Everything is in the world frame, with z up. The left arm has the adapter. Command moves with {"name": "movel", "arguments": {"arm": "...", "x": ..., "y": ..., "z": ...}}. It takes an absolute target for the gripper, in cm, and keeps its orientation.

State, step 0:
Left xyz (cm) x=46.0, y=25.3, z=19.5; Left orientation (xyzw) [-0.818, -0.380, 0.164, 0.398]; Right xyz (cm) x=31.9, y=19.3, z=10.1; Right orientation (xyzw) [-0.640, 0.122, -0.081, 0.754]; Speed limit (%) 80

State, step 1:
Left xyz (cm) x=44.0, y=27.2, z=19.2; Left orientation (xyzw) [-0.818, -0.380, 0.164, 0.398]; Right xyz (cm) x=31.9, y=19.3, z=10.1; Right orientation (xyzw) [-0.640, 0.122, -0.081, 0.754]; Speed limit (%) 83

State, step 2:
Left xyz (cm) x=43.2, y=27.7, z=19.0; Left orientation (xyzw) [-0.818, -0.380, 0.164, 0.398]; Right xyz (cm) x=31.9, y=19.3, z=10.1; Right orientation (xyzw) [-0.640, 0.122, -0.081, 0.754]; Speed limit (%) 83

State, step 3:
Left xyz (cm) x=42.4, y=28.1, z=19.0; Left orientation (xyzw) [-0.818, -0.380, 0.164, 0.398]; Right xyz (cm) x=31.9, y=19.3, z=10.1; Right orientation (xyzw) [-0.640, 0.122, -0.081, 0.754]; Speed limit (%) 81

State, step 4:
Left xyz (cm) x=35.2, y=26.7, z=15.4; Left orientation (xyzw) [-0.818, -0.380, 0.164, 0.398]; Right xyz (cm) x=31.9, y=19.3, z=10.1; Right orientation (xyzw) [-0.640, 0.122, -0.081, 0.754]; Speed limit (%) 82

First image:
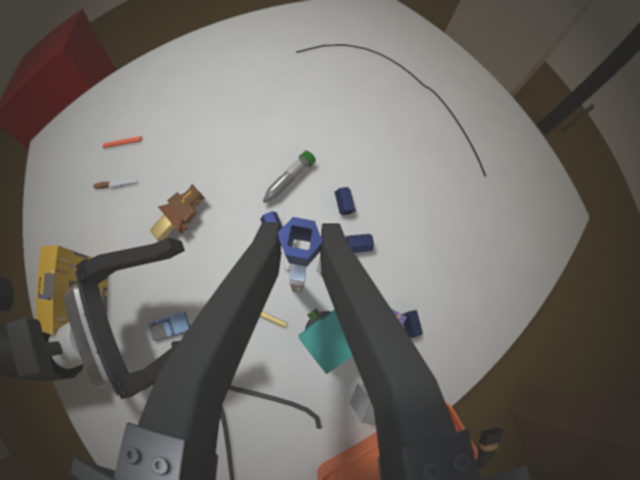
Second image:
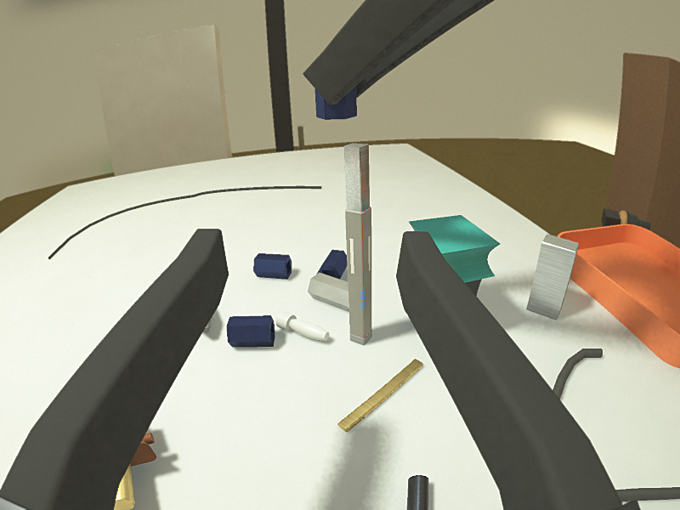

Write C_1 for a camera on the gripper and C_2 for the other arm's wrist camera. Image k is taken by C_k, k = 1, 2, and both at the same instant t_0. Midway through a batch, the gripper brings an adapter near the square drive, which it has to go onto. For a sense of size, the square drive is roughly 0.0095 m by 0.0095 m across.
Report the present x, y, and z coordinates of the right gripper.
x=31.9, y=19.3, z=10.1
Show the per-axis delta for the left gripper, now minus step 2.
x=-8.0, y=-1.0, z=-3.6
